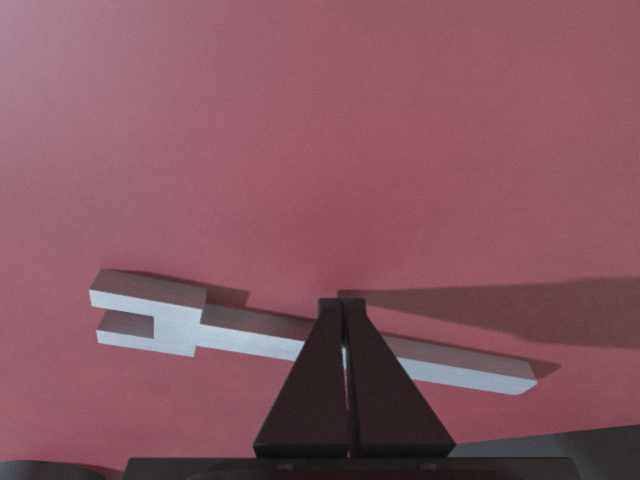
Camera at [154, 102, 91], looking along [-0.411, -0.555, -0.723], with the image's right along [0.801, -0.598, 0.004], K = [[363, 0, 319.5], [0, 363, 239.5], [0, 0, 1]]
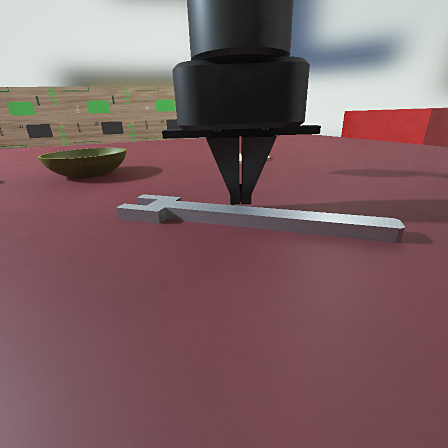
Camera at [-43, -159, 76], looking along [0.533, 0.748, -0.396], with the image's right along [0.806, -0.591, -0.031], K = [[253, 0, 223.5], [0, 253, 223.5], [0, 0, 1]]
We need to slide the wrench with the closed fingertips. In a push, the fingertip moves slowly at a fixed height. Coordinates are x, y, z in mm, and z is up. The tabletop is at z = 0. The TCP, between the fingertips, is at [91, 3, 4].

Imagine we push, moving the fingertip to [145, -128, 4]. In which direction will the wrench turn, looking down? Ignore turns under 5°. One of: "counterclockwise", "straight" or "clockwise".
straight
